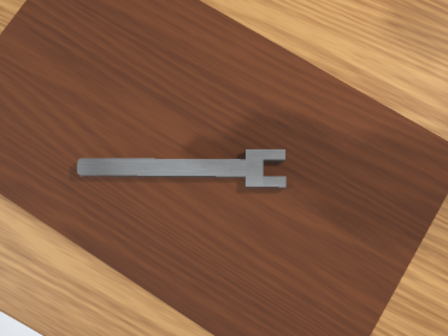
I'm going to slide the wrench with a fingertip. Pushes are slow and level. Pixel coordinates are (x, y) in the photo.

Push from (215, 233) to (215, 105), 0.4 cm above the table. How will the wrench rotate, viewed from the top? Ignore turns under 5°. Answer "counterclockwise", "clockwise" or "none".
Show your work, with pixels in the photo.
In the photo, it goes mostly up.
The center of mass is at (191, 168).
The push's line passes right of the center of mass.
Pushing up, right of the center of mass, turns it counterclockwise.
Answer: counterclockwise
